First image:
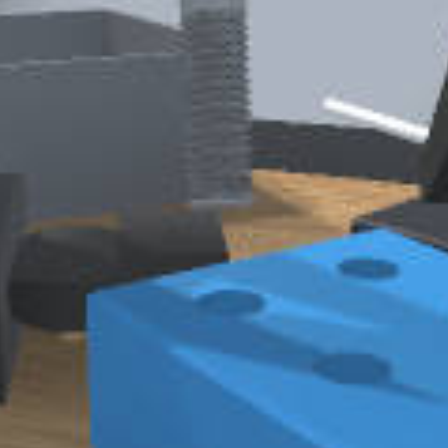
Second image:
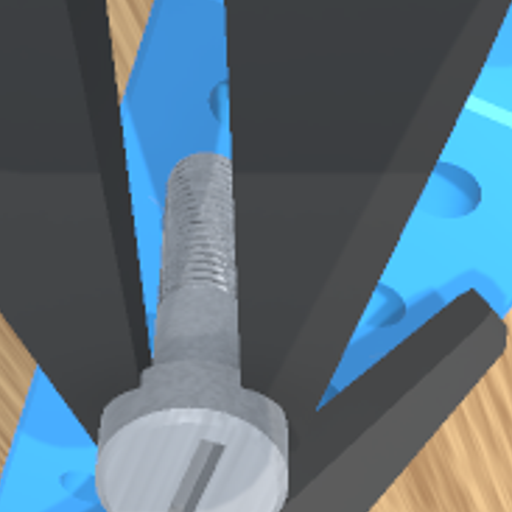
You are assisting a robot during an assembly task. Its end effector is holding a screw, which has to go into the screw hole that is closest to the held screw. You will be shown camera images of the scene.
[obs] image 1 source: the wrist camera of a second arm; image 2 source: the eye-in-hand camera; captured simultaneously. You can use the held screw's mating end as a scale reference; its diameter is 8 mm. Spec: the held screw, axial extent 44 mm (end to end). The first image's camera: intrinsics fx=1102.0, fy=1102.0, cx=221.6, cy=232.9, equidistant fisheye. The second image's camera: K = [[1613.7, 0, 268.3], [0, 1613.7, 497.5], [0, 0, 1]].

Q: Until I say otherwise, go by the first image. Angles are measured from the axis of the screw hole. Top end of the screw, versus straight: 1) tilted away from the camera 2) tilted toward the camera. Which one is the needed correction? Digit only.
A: 2
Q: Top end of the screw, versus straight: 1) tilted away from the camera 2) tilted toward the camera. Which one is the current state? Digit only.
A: 1
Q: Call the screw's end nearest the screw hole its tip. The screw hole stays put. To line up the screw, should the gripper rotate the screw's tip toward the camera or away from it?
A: Rotate the tip 21° away from the camera.
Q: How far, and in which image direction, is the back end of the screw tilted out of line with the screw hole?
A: 4° to the left
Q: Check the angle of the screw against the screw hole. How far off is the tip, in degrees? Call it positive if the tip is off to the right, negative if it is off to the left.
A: +4°
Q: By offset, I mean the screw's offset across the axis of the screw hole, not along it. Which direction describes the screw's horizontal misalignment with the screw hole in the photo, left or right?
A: Left
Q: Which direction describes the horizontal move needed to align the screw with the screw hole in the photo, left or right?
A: Right
